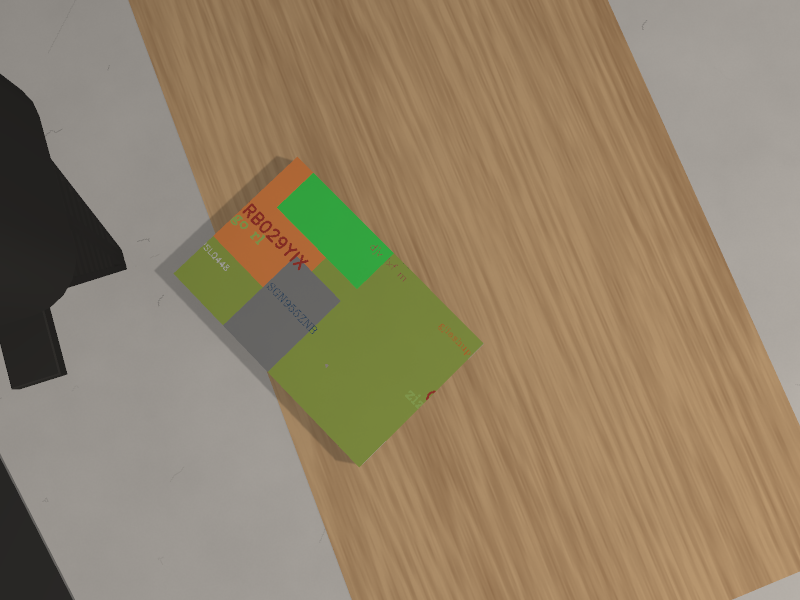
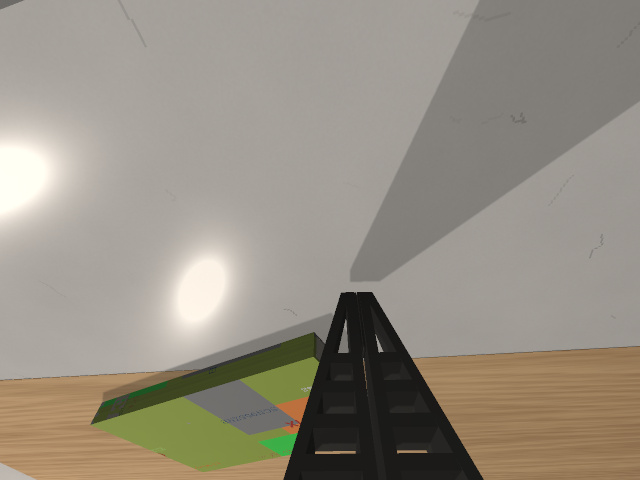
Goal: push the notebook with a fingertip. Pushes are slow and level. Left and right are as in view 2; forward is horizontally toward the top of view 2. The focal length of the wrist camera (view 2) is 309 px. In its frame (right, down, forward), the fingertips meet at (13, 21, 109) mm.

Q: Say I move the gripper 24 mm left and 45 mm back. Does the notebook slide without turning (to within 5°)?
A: Yes.

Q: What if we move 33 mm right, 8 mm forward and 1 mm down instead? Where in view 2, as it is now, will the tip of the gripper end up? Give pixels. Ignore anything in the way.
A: (453, 280)
